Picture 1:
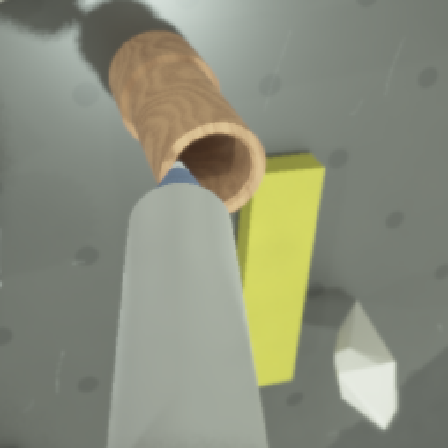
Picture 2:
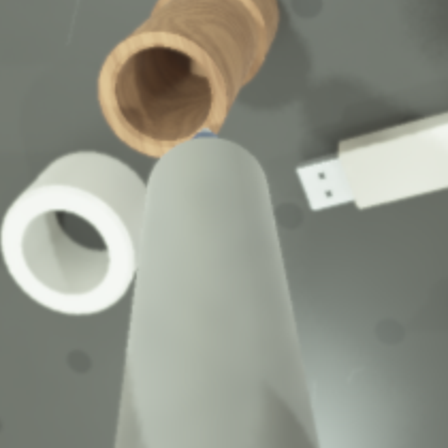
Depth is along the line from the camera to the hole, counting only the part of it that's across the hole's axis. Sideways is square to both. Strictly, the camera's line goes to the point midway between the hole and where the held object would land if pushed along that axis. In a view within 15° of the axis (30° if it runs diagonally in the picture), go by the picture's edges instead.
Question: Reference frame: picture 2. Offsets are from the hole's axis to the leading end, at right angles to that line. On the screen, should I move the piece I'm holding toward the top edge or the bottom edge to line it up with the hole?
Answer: top
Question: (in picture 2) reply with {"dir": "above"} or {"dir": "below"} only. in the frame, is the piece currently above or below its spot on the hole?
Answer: {"dir": "below"}
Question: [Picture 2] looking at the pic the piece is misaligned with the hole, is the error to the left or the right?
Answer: to the right
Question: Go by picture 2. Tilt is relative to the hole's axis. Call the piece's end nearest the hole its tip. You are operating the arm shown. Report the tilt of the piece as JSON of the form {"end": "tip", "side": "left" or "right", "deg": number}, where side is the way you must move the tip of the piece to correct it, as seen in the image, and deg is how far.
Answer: {"end": "tip", "side": "right", "deg": 13}
